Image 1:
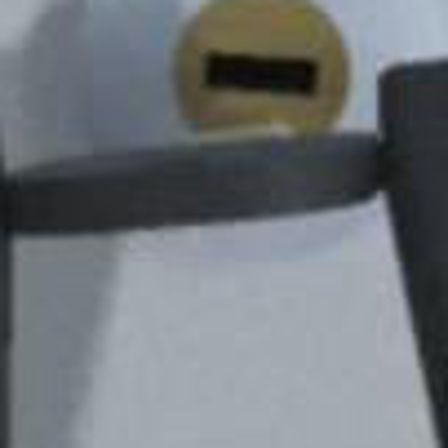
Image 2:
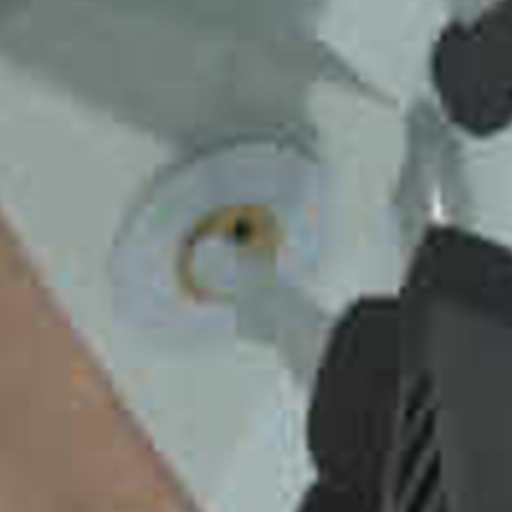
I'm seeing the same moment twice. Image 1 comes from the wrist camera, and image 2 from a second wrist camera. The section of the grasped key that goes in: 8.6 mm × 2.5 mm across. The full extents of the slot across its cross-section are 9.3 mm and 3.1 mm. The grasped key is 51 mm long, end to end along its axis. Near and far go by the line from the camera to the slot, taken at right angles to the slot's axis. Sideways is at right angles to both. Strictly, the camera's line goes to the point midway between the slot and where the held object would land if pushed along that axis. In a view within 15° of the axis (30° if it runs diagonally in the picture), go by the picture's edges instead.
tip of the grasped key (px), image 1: x=264, y=139
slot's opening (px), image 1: x=261, y=74
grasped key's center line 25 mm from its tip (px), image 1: x=224, y=163
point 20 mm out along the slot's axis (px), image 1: x=265, y=84
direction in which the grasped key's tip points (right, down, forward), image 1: [0.14, -0.02, 0.99]
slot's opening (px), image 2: x=228, y=253
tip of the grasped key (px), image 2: x=199, y=255
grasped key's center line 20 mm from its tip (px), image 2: x=290, y=331
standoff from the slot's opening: 0.001 m
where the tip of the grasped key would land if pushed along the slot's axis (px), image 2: x=194, y=249
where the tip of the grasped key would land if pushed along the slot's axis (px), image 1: x=264, y=137
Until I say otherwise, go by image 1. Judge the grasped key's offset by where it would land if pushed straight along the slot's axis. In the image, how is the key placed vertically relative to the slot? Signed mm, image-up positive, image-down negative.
-5 mm
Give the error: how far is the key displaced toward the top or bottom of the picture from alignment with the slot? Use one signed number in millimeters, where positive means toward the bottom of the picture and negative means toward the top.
+5 mm
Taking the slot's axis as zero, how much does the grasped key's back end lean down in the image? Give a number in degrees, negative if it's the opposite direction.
0.0
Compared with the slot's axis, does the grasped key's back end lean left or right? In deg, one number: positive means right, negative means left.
-7.4
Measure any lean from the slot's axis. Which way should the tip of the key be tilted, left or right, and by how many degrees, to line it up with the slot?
Left, 7.4 degrees
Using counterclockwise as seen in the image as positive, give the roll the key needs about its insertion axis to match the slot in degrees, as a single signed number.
-10.3
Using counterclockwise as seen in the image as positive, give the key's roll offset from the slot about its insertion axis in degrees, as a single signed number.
10.3
